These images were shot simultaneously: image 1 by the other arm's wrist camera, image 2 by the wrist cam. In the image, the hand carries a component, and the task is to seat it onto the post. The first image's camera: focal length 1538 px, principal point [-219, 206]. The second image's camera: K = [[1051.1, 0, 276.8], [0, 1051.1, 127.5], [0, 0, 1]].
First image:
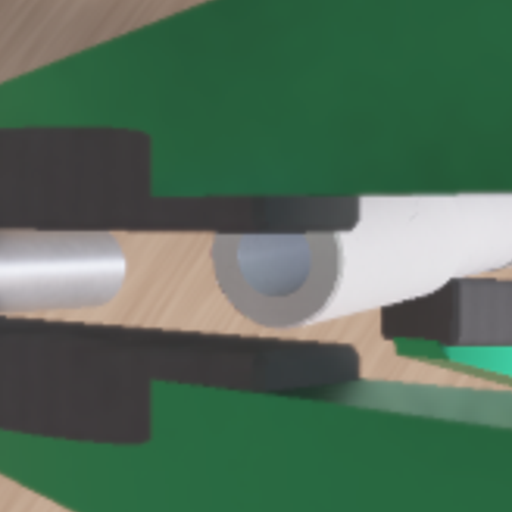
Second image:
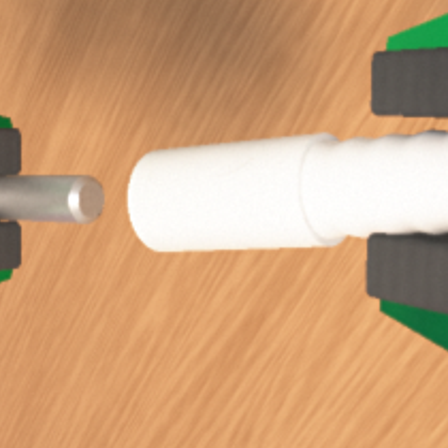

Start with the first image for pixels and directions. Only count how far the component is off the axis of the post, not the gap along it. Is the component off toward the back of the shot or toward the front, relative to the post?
Toward the front

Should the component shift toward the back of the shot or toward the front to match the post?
Toward the back

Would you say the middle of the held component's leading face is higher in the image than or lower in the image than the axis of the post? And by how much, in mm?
0.1 mm higher

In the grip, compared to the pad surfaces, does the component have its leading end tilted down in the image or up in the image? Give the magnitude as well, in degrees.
7° down

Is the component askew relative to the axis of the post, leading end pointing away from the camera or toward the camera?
Toward

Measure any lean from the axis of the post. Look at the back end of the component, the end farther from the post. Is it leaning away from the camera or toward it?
Away
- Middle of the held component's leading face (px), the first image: [273, 257]
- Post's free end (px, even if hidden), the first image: [97, 266]
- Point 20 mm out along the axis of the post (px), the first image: [242, 260]
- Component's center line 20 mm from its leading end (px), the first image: [385, 236]
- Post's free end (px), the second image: [91, 199]
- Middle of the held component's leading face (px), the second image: [160, 200]
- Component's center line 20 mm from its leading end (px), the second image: [305, 190]
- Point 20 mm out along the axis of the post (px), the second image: [210, 202]
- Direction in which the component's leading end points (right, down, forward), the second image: [-0.83, 0.09, 0.55]
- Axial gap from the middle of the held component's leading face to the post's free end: 16.7 mm
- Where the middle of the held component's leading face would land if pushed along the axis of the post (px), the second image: [62, 198]
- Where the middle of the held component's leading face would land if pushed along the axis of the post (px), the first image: [152, 262]
